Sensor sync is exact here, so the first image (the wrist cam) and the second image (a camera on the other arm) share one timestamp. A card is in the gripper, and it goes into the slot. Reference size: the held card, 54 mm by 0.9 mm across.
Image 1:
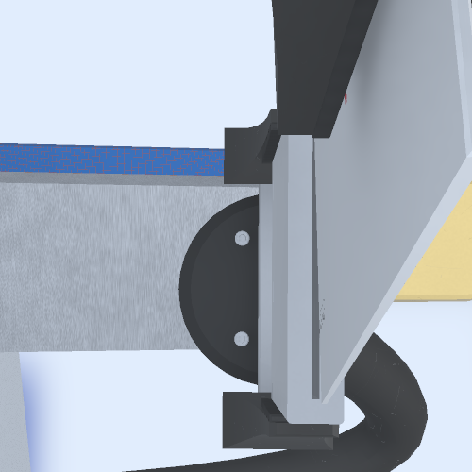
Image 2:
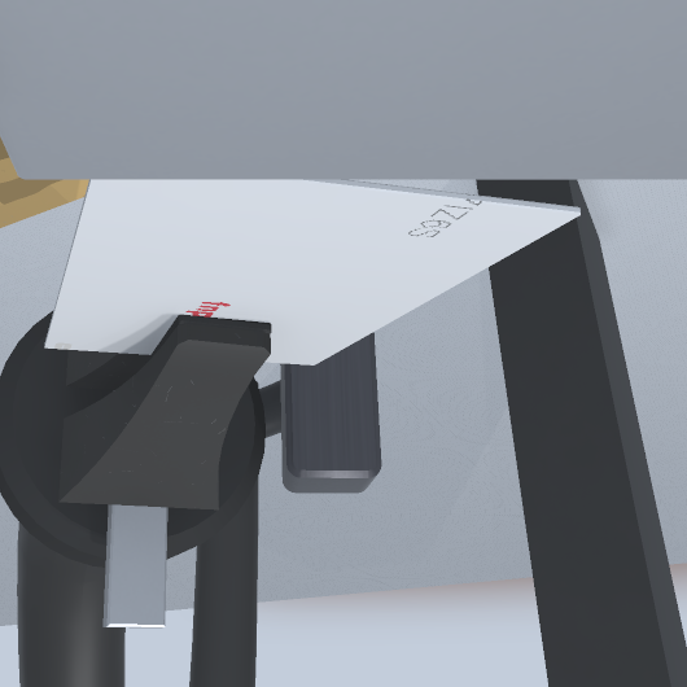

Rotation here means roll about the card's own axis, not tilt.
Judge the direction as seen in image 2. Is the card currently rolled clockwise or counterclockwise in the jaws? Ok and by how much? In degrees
1° counterclockwise
